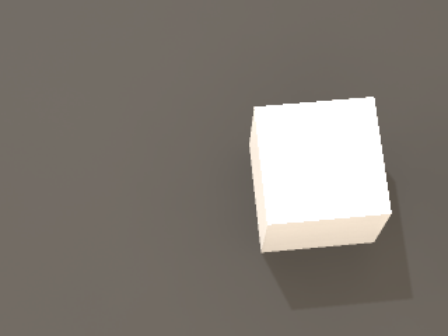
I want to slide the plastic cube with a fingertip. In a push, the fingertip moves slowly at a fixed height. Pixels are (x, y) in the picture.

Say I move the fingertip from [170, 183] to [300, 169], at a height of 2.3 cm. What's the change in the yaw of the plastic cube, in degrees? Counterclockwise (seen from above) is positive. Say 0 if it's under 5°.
0
